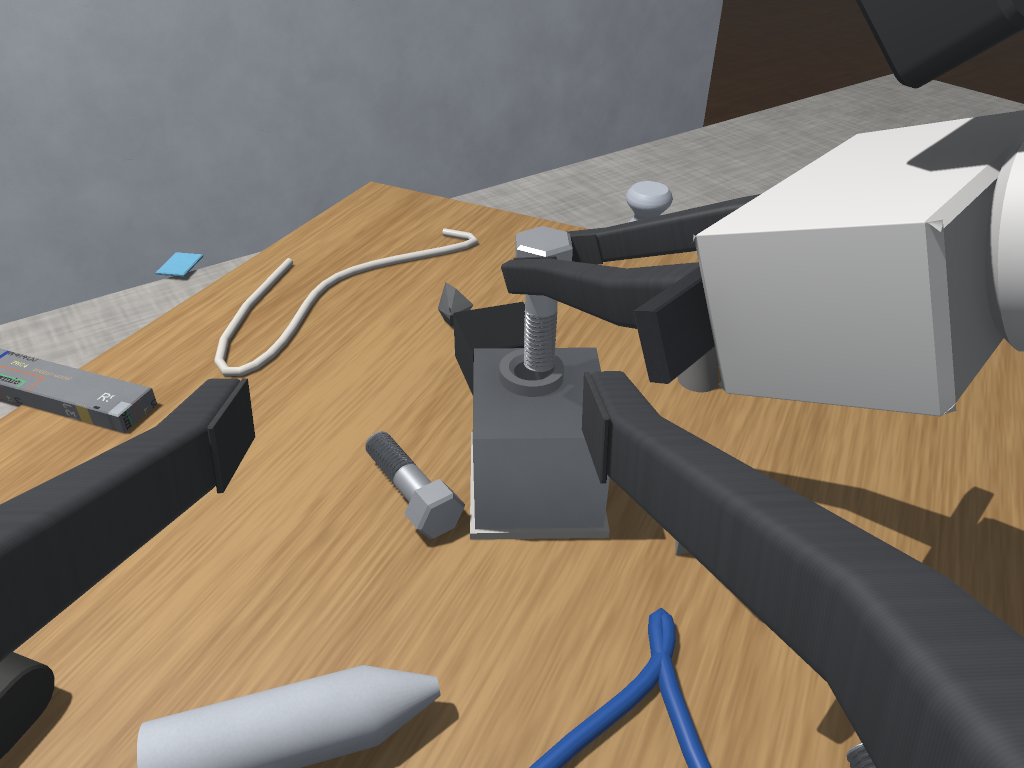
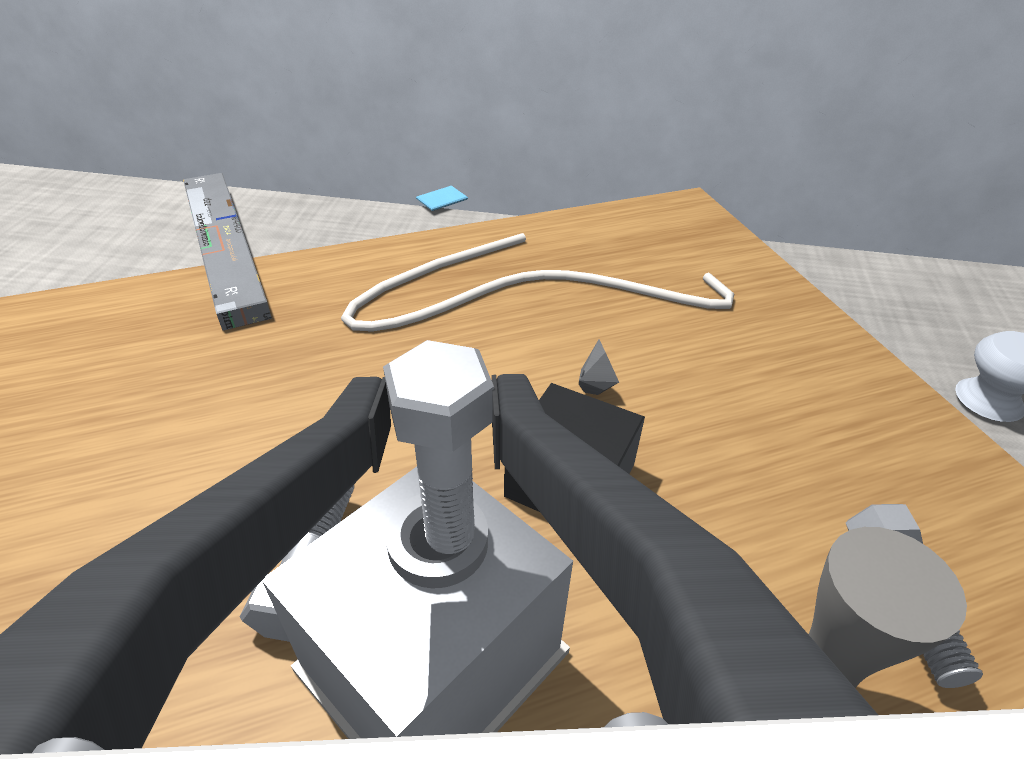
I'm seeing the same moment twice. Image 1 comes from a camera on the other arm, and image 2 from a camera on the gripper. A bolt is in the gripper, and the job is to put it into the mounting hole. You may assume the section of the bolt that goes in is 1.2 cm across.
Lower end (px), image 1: (539, 363)
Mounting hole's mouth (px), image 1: (531, 366)
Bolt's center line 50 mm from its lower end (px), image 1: (543, 244)
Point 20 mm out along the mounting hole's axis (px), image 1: (533, 322)
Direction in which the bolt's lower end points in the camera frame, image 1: [0.00, 0.79, 0.61]
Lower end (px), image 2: (450, 533)
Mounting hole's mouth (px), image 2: (437, 531)
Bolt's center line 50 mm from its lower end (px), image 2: (438, 381)
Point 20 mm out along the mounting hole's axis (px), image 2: (431, 479)
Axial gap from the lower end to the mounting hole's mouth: 0.1 mm
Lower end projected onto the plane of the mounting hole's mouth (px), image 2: (450, 534)
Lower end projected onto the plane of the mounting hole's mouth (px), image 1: (539, 364)
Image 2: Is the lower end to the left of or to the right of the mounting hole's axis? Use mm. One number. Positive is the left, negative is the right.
-3.1
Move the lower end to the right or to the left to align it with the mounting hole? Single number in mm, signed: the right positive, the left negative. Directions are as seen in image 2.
-3.1
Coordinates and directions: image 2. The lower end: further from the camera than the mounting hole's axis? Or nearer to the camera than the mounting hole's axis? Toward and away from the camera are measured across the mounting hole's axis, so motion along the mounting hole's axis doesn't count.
Nearer
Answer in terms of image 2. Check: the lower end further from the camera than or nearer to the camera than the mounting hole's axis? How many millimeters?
Nearer, 1.2 mm
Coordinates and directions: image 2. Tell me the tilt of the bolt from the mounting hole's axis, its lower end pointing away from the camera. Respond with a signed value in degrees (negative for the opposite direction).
0
